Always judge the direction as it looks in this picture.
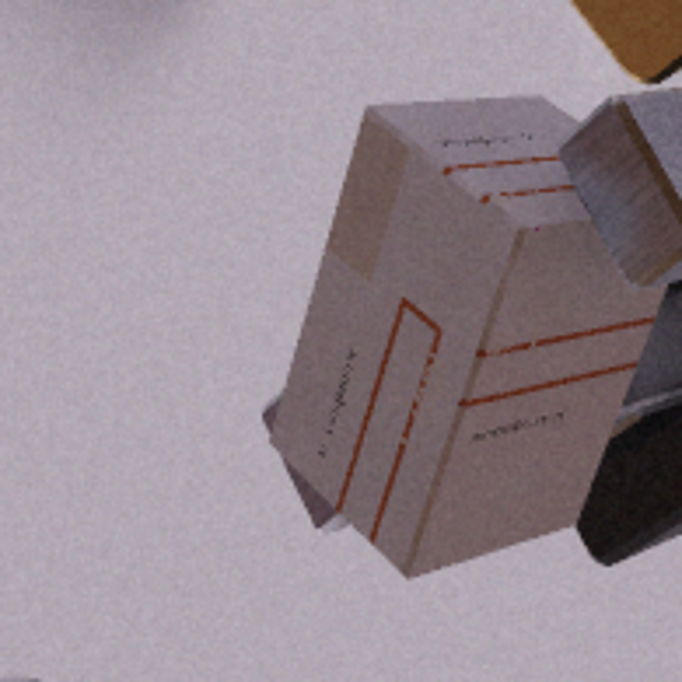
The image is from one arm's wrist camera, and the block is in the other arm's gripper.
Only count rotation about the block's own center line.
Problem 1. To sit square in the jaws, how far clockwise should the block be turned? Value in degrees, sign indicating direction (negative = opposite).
+29.6
